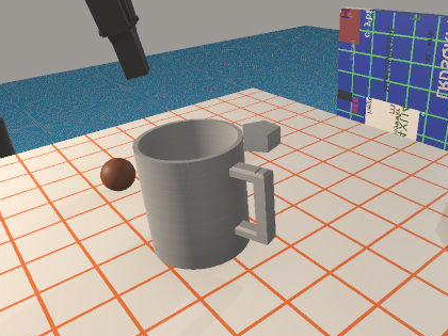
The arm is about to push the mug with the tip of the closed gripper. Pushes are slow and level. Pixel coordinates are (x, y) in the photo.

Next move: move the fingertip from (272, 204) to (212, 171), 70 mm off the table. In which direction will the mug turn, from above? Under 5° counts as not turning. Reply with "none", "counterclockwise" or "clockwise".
none
